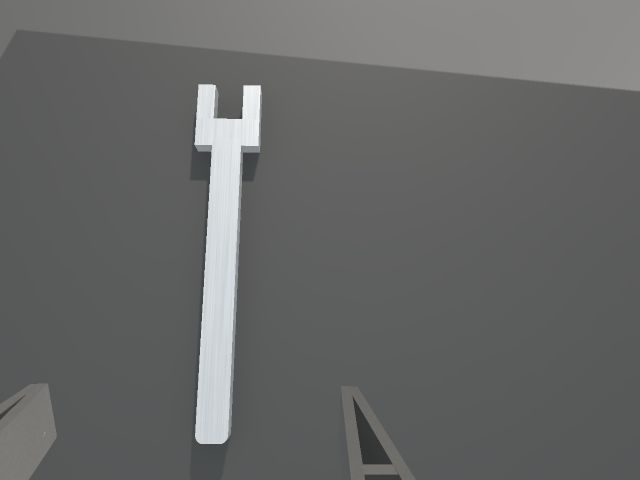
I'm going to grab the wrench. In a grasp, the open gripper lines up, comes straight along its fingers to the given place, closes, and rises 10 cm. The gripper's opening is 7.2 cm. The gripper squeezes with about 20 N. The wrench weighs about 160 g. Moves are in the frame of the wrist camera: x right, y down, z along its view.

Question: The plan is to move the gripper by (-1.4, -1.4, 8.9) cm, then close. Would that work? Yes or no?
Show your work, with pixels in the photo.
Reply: Open fingertips: (133, 306) and (299, 308)
Their height above the table: 1.0 cm
Way in: clear.
The fingers overlap it by 0.2 cm from their tips.
Width at the pads: 1.3 cm
Once gripped, the pads press on it head-on.
Weight: about 160 g
Center of mass: (223, 235)
The pads can hold that.
Answer: Yes
